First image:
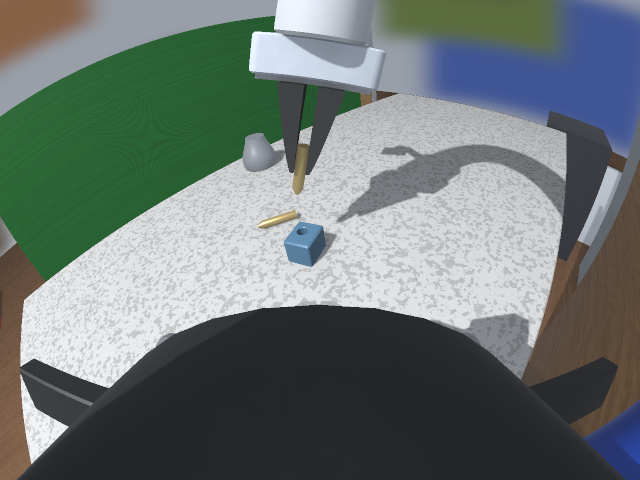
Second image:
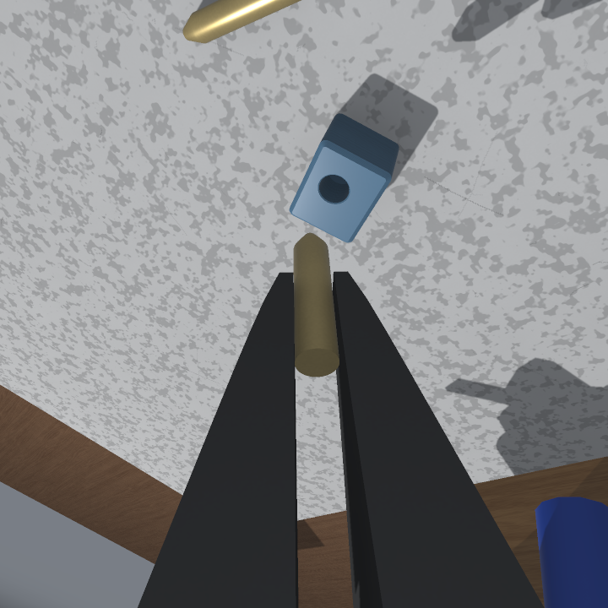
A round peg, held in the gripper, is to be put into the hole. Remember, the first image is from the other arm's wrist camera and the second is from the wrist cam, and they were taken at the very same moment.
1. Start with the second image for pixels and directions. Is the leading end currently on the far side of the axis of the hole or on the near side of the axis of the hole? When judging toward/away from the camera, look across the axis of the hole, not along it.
near side
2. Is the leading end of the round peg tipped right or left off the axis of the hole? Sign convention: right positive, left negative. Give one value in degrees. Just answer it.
-15.3
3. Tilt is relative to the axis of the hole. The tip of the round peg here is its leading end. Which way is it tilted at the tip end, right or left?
left
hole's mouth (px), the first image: [302, 231]
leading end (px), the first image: [297, 193]
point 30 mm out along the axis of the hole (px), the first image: [297, 208]
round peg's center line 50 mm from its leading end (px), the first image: [303, 148]
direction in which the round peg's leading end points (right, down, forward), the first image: [-0.16, 0.76, 0.63]
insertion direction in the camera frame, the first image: [0.12, 0.77, 0.63]
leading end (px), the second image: [310, 238]
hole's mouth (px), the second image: [333, 189]
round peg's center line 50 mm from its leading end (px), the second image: [316, 354]
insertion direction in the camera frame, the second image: [0.25, -0.66, 0.70]
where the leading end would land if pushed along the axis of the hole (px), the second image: [337, 176]
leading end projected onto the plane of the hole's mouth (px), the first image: [303, 227]
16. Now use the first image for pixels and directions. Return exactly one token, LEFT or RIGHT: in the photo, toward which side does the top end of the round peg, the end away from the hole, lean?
RIGHT
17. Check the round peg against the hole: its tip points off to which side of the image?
Left
